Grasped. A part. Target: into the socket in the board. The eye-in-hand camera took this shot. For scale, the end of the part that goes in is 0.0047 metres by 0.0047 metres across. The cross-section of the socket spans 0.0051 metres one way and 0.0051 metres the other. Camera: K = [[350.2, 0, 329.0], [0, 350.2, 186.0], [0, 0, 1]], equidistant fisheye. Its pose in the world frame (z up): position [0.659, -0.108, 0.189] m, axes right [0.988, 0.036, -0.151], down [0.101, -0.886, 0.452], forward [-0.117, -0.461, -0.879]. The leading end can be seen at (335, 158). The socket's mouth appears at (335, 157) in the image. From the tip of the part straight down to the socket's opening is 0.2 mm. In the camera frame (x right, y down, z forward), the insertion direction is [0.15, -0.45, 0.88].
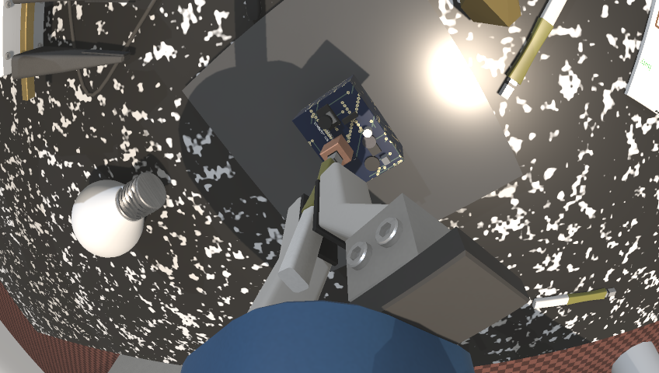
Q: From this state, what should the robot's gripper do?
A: It's lined up and straight, so slide it straight in.

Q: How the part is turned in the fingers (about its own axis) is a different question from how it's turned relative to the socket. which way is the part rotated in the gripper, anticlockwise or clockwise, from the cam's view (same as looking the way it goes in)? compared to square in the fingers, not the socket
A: clockwise

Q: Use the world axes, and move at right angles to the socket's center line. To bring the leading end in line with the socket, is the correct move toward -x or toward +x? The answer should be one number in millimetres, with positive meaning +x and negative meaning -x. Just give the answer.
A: -0.1

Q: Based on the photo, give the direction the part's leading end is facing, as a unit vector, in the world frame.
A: [0.00, 0.00, -1.00]

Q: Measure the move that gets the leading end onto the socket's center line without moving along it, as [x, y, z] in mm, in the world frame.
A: [-0.1, 0.1, 0.0]
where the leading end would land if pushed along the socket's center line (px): (335, 158)
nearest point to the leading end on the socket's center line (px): (335, 158)
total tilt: 0 degrees
